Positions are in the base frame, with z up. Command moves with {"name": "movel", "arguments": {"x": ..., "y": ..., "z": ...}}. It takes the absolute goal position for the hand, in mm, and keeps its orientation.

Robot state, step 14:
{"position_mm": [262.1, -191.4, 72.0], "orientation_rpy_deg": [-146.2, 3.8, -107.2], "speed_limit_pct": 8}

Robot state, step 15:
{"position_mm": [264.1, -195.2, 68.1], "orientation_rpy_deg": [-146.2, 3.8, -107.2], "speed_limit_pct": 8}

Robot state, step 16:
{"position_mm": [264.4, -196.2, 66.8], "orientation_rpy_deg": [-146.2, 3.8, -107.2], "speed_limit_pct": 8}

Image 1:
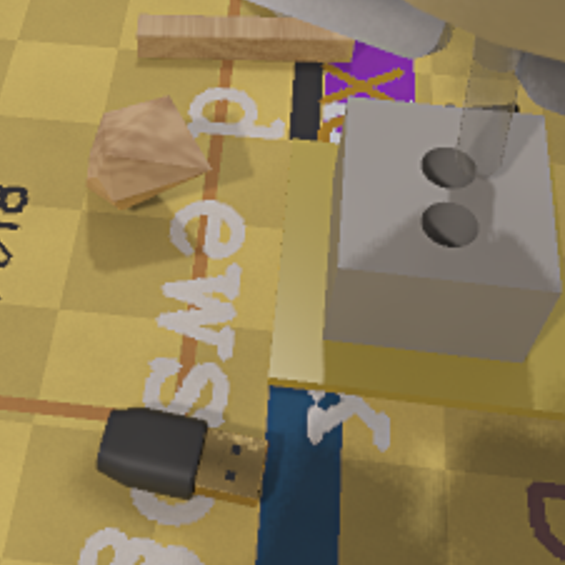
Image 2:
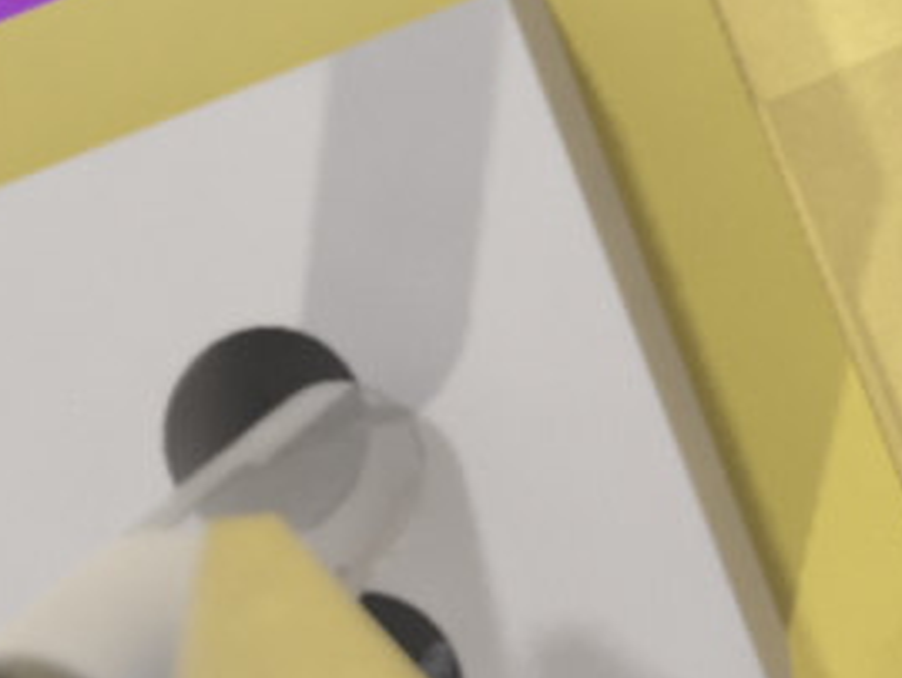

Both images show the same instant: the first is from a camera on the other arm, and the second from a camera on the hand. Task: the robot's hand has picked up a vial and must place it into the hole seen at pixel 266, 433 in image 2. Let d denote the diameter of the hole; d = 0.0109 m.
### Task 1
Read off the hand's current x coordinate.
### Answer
264.4 mm
